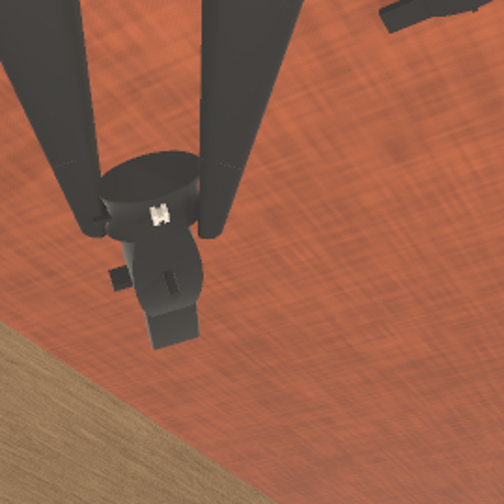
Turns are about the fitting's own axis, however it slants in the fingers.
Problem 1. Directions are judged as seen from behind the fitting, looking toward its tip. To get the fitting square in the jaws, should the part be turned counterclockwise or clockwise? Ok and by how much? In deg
clockwise, 17.5°
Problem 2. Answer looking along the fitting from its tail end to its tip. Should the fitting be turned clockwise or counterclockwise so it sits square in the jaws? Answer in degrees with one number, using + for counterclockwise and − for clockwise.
-17.5
